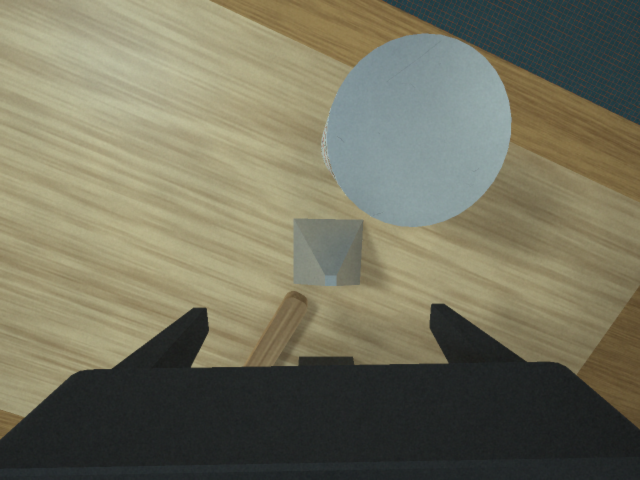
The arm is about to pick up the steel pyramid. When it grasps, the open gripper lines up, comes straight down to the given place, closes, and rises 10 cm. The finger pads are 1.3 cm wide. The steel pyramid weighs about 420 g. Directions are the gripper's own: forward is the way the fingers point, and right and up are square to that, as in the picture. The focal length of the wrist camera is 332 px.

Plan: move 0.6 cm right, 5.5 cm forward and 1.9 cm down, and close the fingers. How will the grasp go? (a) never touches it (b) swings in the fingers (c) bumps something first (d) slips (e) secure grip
a
